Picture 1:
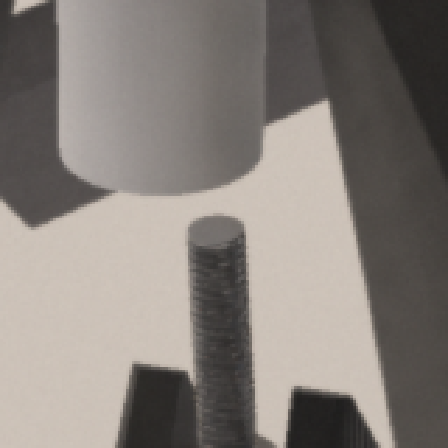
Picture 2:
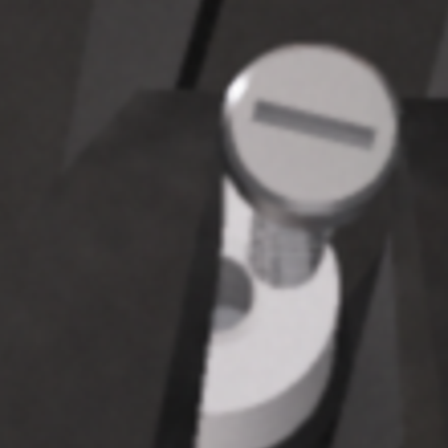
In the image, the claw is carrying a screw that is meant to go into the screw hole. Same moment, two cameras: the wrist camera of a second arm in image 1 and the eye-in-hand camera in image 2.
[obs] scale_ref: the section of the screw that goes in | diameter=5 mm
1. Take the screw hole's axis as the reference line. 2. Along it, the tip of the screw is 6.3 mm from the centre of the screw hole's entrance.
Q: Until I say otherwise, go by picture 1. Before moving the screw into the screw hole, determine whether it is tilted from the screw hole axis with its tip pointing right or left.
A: left
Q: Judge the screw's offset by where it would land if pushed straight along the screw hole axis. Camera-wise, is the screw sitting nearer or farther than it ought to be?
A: nearer
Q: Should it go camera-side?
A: No.
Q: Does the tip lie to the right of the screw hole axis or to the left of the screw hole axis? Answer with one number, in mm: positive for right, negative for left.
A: 4.4
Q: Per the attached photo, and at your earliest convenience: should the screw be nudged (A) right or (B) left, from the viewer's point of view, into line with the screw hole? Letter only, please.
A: B
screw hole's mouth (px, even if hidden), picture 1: (161, 145)
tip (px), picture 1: (215, 228)
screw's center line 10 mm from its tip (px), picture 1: (222, 342)
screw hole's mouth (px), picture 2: (213, 288)
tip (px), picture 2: (284, 254)
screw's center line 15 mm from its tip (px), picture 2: (300, 182)
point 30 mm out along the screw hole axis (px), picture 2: (195, 137)
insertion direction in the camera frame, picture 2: [-0.03, 0.39, 0.92]
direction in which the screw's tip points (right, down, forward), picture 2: [-0.10, 0.38, 0.92]
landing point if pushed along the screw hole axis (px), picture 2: (284, 280)
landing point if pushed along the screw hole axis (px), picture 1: (216, 155)
